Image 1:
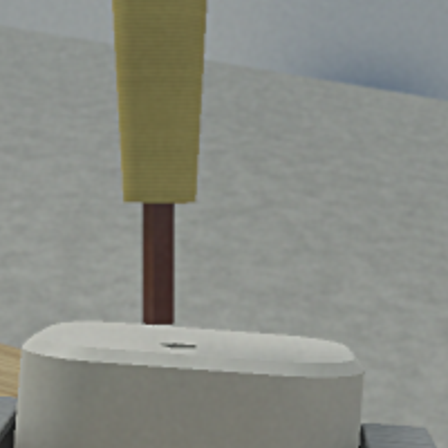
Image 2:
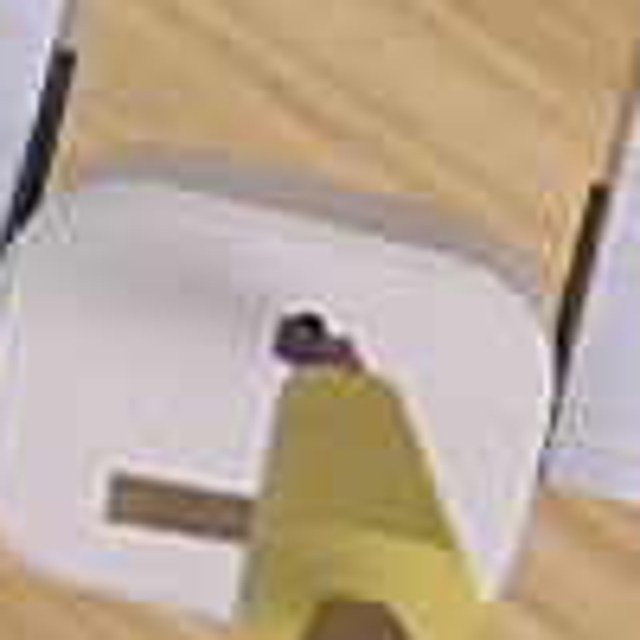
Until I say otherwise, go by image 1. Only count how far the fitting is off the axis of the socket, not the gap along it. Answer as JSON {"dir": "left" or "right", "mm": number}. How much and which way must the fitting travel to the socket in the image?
{"dir": "right", "mm": 2.2}
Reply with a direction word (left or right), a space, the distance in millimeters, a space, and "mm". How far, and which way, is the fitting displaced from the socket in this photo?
left 2.2 mm
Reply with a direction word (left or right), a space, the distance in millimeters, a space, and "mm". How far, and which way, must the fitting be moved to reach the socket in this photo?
right 2.2 mm
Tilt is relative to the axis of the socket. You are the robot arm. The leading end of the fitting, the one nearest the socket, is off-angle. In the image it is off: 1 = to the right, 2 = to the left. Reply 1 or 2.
1
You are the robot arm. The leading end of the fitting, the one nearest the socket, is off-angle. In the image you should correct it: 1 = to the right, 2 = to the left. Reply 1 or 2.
2
